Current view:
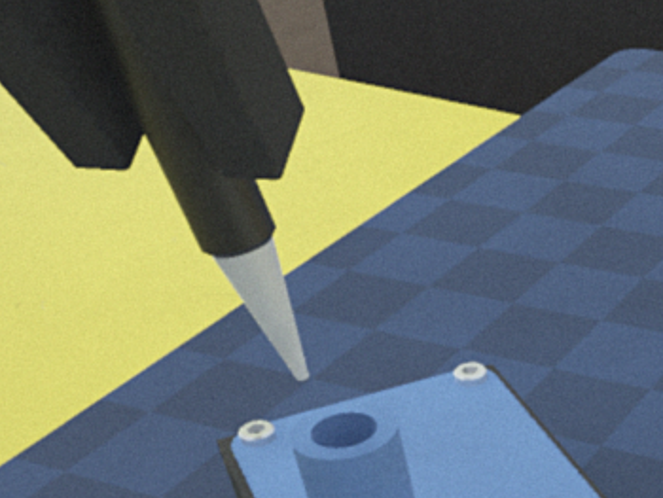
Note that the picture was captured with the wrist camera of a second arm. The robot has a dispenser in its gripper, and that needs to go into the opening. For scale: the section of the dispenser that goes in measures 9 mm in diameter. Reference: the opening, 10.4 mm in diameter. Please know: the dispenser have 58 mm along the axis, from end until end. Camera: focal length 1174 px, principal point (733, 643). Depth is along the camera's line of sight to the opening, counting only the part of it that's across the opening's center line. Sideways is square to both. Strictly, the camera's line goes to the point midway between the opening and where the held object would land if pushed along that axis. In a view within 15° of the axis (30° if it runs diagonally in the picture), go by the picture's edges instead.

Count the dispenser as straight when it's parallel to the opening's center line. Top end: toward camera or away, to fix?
toward
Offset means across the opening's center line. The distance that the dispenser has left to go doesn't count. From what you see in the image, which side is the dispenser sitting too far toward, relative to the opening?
The left
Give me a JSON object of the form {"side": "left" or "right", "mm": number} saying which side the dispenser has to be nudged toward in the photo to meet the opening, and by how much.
{"side": "right", "mm": 4}
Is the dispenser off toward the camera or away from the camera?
away from the camera
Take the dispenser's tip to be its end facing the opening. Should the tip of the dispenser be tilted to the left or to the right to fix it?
The tip should be tilted to the left.
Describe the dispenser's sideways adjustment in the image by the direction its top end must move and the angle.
Right, 8.2°
